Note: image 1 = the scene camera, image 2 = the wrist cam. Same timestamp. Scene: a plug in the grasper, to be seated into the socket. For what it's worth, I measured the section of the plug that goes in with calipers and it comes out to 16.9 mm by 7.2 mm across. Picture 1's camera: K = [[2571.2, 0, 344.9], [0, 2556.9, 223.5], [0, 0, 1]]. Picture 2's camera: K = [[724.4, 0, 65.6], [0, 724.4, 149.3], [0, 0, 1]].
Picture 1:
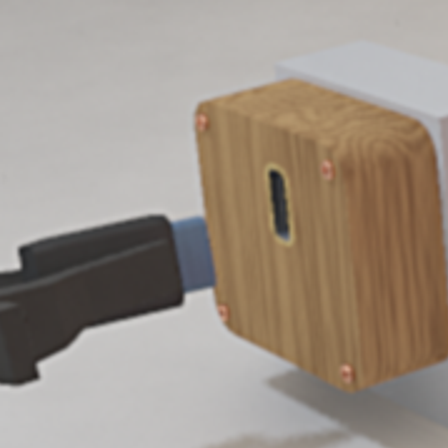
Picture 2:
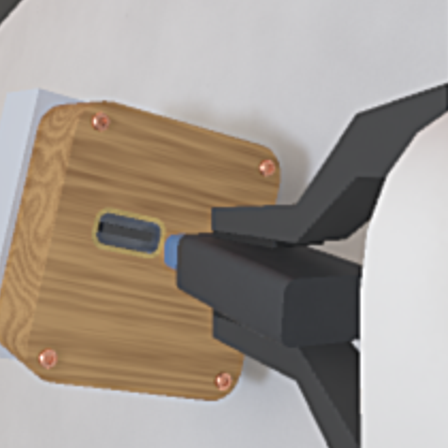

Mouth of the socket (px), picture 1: (279, 204)
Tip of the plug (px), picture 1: (206, 251)
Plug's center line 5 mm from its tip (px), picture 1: (186, 255)
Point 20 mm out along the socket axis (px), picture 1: (205, 226)
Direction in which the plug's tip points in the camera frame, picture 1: [0.88, -0.20, 0.43]
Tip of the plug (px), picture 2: (198, 249)
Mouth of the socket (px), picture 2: (129, 233)
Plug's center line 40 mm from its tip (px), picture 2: (325, 305)
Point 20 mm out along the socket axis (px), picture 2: (173, 245)
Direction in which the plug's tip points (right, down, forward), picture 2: [-0.35, -0.10, 0.93]
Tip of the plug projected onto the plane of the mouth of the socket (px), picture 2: (150, 236)
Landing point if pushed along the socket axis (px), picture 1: (282, 228)
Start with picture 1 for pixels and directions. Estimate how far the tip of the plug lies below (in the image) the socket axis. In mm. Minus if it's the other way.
5.5
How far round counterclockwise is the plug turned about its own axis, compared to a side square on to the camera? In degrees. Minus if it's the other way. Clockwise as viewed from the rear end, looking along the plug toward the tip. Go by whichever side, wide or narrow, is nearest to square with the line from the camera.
-7
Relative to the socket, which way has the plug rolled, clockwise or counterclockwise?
Counterclockwise
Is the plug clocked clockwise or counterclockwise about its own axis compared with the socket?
Counterclockwise
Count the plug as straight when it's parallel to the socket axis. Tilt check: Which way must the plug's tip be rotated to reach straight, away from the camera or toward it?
The tip must be rotated 4° away from the camera.
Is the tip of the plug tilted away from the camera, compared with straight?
No
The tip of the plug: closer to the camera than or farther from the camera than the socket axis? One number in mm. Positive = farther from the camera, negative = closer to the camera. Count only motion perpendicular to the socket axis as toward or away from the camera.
1.8
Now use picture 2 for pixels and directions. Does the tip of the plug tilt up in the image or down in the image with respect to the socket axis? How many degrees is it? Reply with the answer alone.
Up, 5°
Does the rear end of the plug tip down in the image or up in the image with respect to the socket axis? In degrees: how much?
Down, 5°
